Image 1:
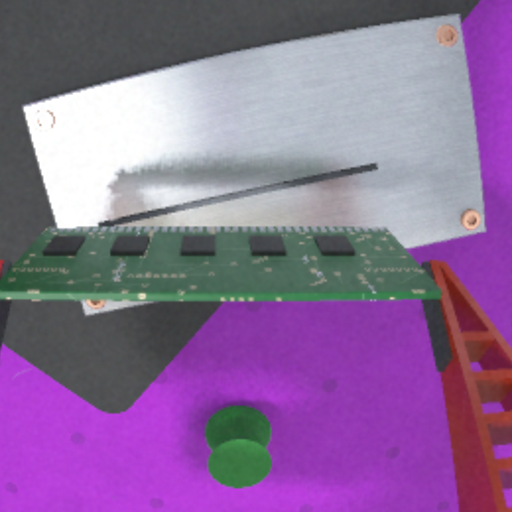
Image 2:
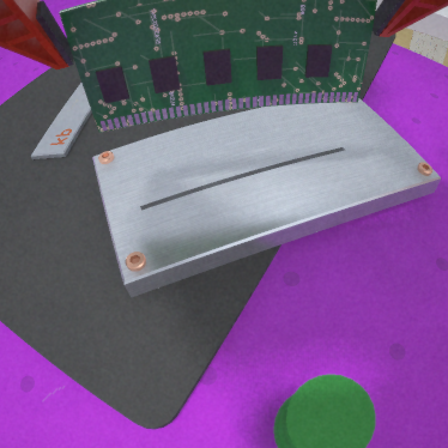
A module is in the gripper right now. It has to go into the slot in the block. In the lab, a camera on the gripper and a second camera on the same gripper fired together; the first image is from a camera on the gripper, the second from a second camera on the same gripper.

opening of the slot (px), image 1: (236, 195)
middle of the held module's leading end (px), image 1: (216, 229)
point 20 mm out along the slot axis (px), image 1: (239, 214)
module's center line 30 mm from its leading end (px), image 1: (216, 277)
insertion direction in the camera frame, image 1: [0.00, -0.33, 0.94]
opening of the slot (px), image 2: (250, 173)
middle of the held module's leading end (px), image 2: (232, 108)
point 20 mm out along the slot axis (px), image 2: (250, 127)
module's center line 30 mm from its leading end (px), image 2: (228, 13)
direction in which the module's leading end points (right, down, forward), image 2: [0.07, 0.49, 0.87]
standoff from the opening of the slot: 0.029 m
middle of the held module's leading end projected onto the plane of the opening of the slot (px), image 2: (235, 177)
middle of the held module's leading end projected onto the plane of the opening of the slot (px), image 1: (216, 199)

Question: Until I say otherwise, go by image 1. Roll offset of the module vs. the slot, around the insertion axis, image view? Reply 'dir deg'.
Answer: cw 13

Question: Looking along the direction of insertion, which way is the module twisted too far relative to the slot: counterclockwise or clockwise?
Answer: clockwise

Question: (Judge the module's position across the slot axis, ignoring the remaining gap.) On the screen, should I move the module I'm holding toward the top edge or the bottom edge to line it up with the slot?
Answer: top

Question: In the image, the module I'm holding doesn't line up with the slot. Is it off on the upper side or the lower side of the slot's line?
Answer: lower

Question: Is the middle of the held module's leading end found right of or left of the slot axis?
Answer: left

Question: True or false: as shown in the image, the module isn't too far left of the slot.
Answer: False
